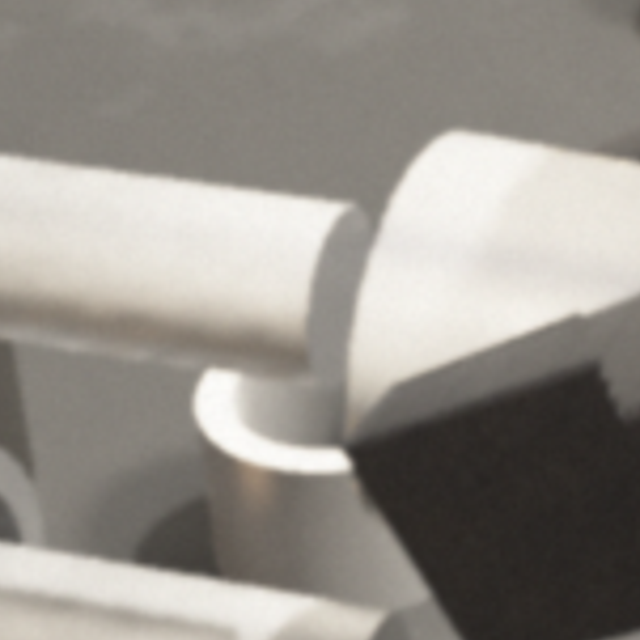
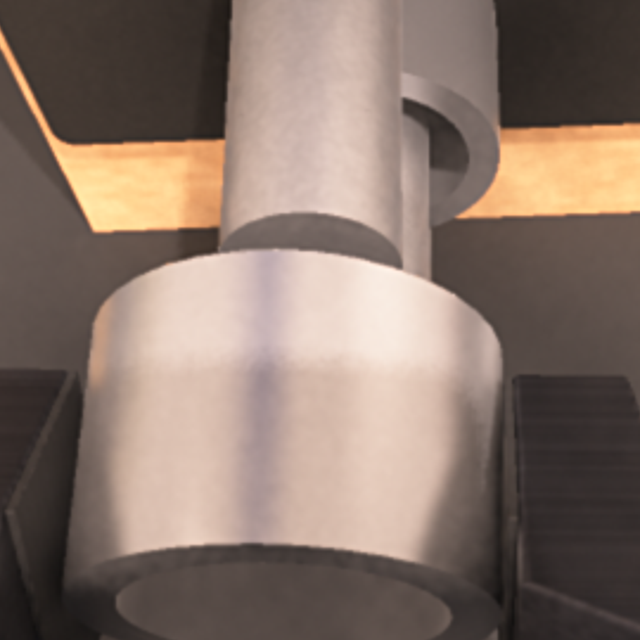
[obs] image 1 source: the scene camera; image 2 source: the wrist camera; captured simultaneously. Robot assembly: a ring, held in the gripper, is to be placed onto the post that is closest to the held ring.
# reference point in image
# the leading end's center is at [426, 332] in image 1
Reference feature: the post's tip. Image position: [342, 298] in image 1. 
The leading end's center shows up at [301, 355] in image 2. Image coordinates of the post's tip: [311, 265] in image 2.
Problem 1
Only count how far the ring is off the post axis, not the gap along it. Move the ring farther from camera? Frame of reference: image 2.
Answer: No
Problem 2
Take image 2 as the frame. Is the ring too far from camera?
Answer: Yes
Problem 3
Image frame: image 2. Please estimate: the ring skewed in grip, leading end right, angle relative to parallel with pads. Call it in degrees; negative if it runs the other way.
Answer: 0.0
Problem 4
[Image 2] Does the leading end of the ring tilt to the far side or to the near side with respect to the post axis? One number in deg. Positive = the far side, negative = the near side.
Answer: -1.8
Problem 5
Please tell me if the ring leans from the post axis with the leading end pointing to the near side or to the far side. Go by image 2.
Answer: near side
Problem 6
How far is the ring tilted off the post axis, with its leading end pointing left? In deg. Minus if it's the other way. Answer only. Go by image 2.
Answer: -1.5
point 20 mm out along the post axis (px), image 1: [584, 334]
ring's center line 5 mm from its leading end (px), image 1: [486, 344]
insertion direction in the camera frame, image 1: [-0.96, -0.16, 0.25]
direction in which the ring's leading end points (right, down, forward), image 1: [-0.95, -0.20, 0.26]
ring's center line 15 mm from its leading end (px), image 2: [290, 537]
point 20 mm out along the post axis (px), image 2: [304, 499]
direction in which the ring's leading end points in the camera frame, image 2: [0.01, -0.94, 0.35]
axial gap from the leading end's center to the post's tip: 7.2 mm
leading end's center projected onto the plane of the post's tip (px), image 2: [303, 276]
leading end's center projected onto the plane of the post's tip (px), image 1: [340, 319]
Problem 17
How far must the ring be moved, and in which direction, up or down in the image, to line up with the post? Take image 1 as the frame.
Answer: 1.6 mm up
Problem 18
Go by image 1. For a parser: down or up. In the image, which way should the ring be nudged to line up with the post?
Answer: up
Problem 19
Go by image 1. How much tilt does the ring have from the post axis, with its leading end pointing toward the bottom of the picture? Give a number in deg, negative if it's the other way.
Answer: -2.2
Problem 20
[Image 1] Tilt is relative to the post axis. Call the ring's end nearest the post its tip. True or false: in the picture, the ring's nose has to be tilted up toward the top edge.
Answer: False
